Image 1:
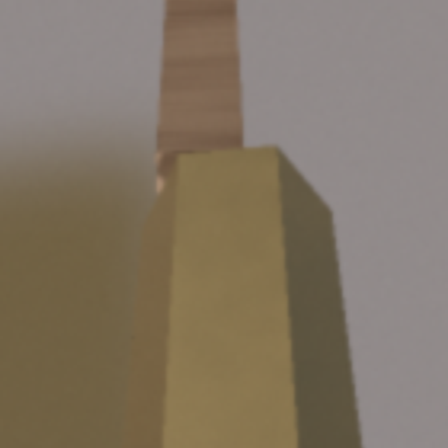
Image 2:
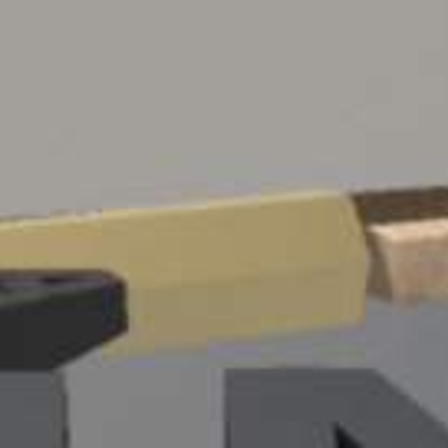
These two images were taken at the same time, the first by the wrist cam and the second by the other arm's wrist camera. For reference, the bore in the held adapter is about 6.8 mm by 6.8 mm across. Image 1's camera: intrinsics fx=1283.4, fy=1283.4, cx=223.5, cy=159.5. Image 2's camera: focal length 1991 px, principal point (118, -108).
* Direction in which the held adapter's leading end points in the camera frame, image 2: [0.94, -0.04, 0.35]
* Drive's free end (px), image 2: (377, 266)
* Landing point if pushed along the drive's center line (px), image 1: (235, 196)
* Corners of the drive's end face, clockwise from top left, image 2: (361, 226), (392, 238), (394, 306), (363, 293)
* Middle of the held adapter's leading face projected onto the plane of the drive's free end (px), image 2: (365, 252)
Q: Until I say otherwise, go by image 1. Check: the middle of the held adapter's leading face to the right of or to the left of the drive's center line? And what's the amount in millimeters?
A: Right, 2.5 mm
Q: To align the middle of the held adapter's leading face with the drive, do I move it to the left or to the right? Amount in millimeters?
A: Left, 2.5 mm
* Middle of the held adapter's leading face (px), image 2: (340, 254)
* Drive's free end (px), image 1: (201, 187)
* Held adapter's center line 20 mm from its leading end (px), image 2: (144, 276)
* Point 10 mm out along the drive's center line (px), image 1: (200, 271)
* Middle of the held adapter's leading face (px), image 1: (236, 217)
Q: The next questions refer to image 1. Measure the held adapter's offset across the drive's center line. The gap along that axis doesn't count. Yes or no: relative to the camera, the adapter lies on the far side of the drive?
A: Yes
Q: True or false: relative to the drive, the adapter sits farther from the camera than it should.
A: True
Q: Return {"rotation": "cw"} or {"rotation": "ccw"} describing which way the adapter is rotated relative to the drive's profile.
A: {"rotation": "ccw"}
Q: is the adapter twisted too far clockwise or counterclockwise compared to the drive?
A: counterclockwise
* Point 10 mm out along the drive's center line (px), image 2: (280, 276)
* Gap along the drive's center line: 2.6 mm
